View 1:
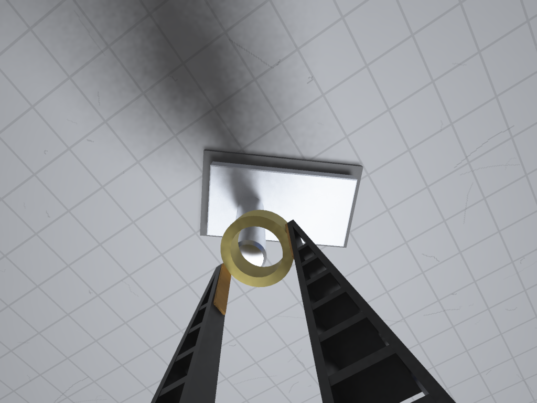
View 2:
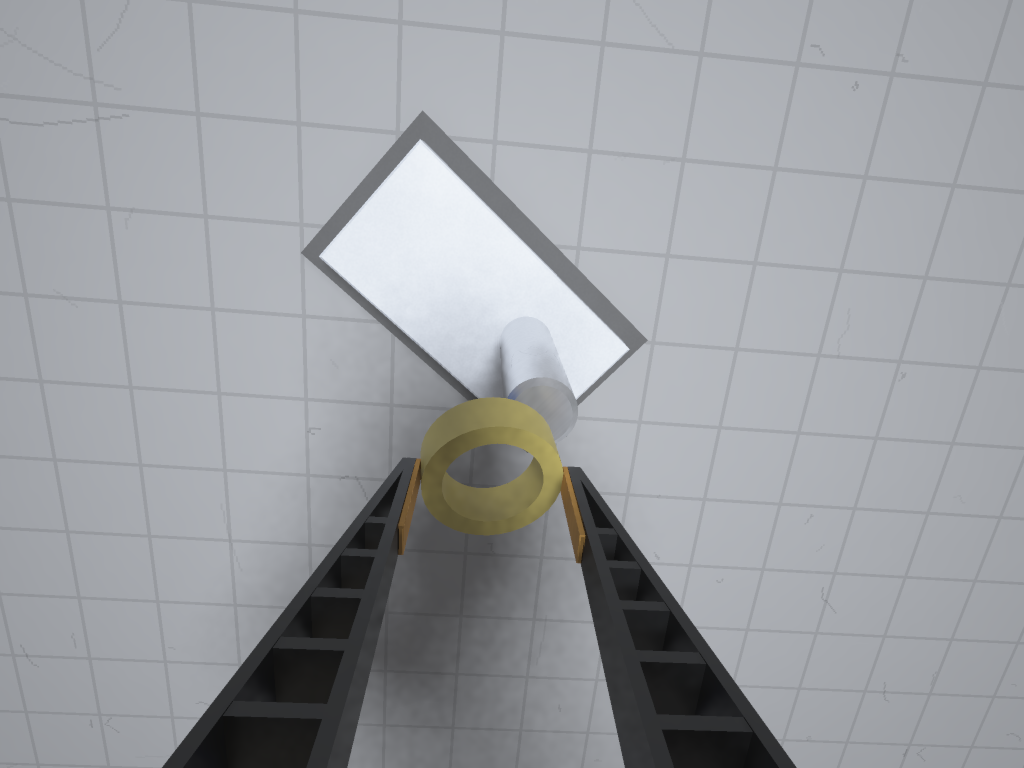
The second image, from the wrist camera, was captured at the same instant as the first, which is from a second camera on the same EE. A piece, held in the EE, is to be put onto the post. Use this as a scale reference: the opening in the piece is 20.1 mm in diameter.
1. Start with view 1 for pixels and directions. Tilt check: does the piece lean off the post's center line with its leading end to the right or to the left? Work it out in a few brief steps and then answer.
Leading end at (261,243)
10 mm back along its center line: (256,252)
If it were straight, that would be at (262,255)
The difference has a component of 6.2 px to the left
At about 2.68 px/mm, that's 6.2 / 2.68 = 2.3 mm
Its tail end leans asin(2.3 / 10) = 13° that way, so its leading end points to the right
So: Right
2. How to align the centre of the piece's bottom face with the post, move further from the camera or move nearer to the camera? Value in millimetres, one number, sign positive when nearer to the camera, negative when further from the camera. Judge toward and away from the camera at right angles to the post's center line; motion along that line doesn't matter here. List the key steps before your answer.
View 1: leading end at (261,243), post at (247,258)
View 2: leading end at (487,452), post at (541,415)
Let g be the gap along the axis, d the offset away from view 1's camera, and s the offset to the right in view 1
s ≈ 5.8 mm
In view 1 it looks -6.3 mm out along the axis: 0.49 g + 0.87 d - 0.04 s = -6.3
In view 2 it looks 5.3 mm out along the axis: 0.38 g - 0.57 d - 0.73 s = 5.3
Solving: g = 7.9 mm, d = -11.4 mm
So: -11.4
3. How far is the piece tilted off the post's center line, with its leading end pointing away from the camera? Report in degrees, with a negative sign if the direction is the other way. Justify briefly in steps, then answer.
Leading end at (261,243)
10 mm back along its center line: (256,252)
If it were straight, that would be at (262,255)
The difference has a component of 2.7 px nearer to the camera
At about 2.39 px/mm, that's 2.7 / 2.39 = 1.1 mm
Its tail end leans asin(1.1 / 10) = 6° that way, so its leading end points further from the camera
So: 6
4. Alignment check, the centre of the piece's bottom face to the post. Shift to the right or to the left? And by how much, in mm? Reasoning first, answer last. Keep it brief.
Leading end at (261,243), post at (247,258)
Gap along the axis ≈ 8.0 mm
Pushed straight on, it lands at (261,235)
Its miss has a component of 13.5 px to the right
Scale that way ≈ 2.31 px/mm
Offset = 13.5 / 2.31 = 5.8 mm
So: Left, 5.8 mm
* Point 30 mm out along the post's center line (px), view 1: (245,301)
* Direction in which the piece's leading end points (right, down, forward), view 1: [0.20, -0.20, 0.96]
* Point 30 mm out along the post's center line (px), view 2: (555,479)
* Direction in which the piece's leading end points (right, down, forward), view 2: [-0.14, -0.53, 0.84]
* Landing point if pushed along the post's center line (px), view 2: (488,436)
